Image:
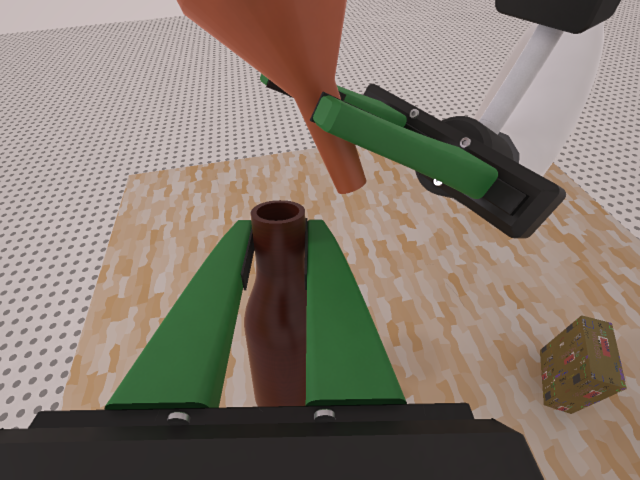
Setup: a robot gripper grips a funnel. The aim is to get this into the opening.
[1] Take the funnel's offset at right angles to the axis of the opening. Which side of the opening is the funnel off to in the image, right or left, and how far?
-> Right, 29.7 mm
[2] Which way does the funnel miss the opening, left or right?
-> right
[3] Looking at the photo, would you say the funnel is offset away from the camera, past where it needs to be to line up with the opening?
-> No
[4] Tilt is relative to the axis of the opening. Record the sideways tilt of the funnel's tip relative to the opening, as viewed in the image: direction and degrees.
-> Right, 23°
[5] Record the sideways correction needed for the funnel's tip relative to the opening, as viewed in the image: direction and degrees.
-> Left, 23°
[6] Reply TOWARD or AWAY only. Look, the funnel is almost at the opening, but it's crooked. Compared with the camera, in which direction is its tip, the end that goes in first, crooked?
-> TOWARD
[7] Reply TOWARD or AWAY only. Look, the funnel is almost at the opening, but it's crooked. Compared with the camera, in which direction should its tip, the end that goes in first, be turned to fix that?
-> AWAY
